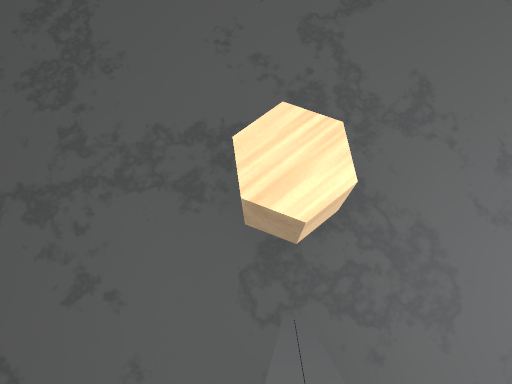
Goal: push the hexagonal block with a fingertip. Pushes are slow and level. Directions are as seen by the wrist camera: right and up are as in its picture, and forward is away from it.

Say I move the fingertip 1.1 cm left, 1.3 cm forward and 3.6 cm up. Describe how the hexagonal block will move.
It slides, and turns clockwise by about 20° (seen from above).

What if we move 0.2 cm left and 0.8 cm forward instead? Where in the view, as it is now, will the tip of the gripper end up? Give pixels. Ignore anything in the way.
(285, 321)
